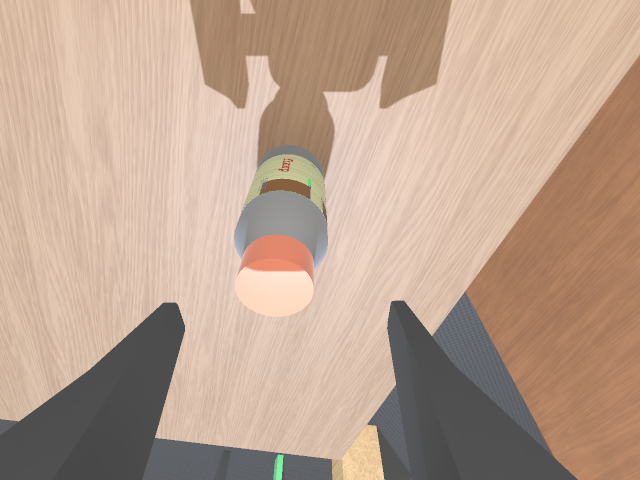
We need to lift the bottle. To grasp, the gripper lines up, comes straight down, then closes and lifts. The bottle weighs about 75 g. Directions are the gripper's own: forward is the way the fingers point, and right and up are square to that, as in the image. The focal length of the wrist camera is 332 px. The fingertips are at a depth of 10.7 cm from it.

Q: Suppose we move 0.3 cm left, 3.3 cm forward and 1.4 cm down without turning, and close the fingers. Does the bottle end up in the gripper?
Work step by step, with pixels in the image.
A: Open fingertips: [207, 279] and [363, 278]
Their height above the table: 7.6 cm
Way in: clear.
The fingers overlap it by 2.0 cm from their tips.
Width at the pads: 2.7 cm
Once gripped, the pads press on it about 15° from head-on.
Weight: about 75 g
Center of mass: [285, 214], 1.1 cm horizontally from the middle of where it's gripped
The pads can hold that.
Answer: Yes

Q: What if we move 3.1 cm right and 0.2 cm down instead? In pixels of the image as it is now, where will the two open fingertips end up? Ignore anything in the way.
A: [277, 318] and [481, 316]

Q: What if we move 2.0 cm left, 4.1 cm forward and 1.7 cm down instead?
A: [174, 273] and [322, 272]

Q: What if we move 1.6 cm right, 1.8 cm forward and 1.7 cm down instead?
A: [248, 311] and [416, 309]

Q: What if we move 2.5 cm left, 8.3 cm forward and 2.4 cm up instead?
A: [173, 152] and [311, 152]

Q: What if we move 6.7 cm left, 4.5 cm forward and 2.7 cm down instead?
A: [83, 283] and [224, 282]

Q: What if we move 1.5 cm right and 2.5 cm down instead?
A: [237, 362] and [420, 360]

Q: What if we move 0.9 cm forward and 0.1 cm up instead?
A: [189, 292] and [384, 291]

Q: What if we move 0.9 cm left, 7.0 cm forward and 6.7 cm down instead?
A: [230, 305] and [340, 304]
